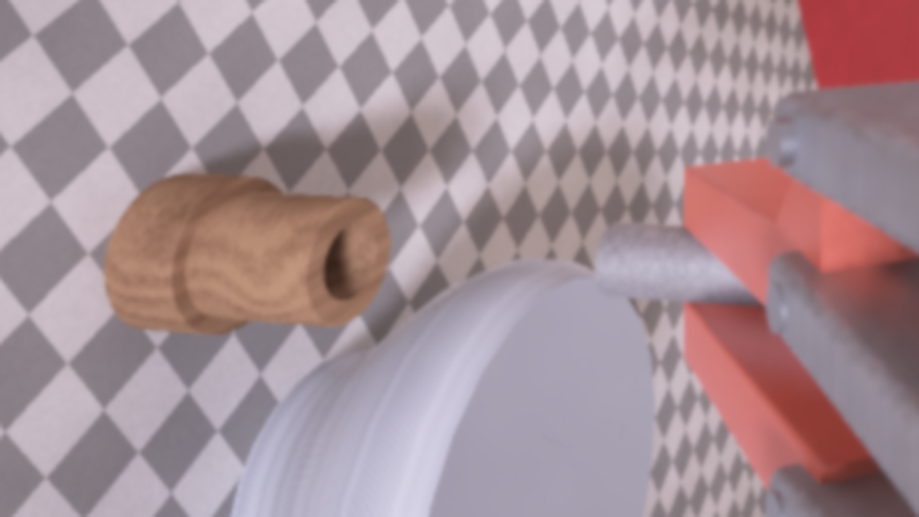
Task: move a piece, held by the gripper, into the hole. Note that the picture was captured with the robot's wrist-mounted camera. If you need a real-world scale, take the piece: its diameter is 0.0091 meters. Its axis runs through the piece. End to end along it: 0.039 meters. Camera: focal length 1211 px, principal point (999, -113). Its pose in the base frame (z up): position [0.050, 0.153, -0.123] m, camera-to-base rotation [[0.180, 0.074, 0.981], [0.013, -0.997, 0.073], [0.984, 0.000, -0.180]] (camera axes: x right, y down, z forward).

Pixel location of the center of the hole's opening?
(350, 261)
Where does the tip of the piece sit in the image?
(613, 258)
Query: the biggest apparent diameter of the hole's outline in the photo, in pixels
81 px
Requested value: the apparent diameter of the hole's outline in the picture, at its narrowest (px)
49 px
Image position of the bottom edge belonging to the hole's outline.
(341, 300)
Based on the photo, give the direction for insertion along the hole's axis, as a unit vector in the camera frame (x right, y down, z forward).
[-0.98, 0.00, 0.18]
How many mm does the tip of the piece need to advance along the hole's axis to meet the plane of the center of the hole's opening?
35 mm
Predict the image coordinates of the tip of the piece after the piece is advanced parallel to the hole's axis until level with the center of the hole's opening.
(368, 244)
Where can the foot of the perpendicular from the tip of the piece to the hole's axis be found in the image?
(600, 276)
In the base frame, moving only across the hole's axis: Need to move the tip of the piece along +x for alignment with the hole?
No
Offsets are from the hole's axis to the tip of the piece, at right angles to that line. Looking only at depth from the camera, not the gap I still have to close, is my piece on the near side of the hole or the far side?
It's on the far side.
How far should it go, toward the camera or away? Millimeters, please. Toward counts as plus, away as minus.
+3 mm
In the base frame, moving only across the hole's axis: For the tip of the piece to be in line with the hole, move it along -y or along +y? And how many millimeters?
-y, 2 mm
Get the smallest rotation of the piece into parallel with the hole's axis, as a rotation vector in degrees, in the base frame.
[0, 1, 0]
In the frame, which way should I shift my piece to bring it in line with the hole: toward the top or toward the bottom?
bottom
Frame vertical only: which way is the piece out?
Toward the top
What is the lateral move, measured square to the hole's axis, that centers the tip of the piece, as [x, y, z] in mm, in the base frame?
[-3.3, -1.5, 0.0]
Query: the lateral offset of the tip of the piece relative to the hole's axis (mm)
4 mm
